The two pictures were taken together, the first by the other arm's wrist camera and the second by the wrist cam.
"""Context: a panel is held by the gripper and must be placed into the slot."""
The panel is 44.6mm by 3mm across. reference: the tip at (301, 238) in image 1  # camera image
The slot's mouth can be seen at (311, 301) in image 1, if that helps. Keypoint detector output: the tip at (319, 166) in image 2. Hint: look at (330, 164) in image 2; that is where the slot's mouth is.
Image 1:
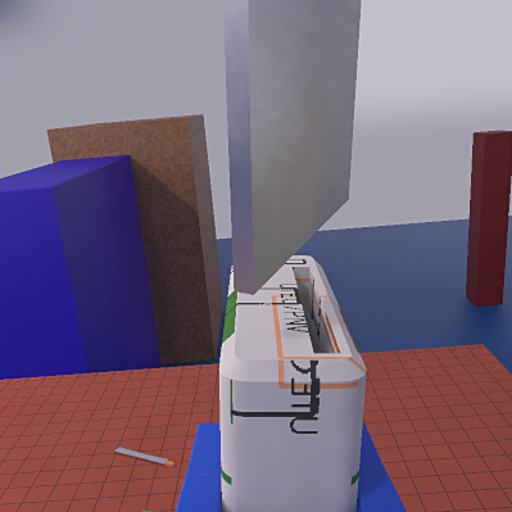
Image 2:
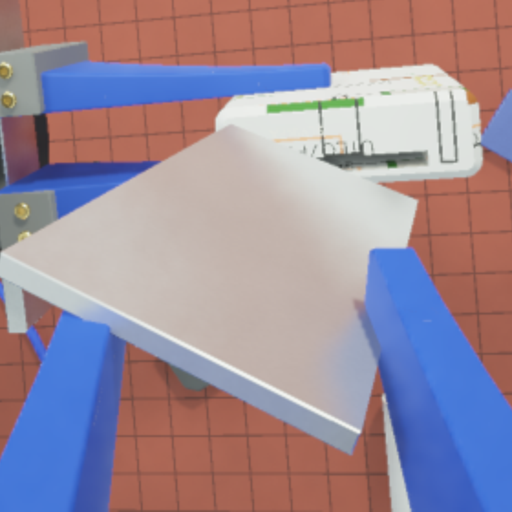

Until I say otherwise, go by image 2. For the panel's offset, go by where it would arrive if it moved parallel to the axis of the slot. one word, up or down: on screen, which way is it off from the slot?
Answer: up
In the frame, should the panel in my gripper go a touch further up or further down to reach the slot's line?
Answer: down
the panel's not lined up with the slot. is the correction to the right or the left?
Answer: to the right
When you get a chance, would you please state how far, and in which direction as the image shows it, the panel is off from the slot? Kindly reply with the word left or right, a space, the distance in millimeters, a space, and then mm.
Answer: left 2.5 mm
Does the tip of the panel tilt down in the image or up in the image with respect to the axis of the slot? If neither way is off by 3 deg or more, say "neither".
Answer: neither
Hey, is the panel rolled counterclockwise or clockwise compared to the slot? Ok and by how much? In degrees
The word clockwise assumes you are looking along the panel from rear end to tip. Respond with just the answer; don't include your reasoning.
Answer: clockwise, 25.1 deg
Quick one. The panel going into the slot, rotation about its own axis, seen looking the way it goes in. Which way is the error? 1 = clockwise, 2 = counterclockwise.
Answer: 1
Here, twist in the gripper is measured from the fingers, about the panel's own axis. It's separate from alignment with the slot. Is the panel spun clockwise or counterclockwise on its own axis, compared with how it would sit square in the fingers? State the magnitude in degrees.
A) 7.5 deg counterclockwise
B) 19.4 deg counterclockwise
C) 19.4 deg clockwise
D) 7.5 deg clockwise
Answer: C
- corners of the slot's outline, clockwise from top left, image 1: (292, 267), (309, 267), (340, 353), (313, 353)
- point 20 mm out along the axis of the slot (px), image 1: (315, 187)
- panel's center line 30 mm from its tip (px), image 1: (306, 40)
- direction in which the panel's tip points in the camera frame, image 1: [0.02, 0.88, 0.48]
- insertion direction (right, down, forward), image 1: [0.00, 0.94, 0.34]
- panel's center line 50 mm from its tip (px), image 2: (266, 228)
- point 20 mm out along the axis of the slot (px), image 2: (330, 184)
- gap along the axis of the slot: 12.0 mm
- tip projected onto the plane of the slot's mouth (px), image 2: (319, 155)
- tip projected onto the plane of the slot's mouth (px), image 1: (299, 305)
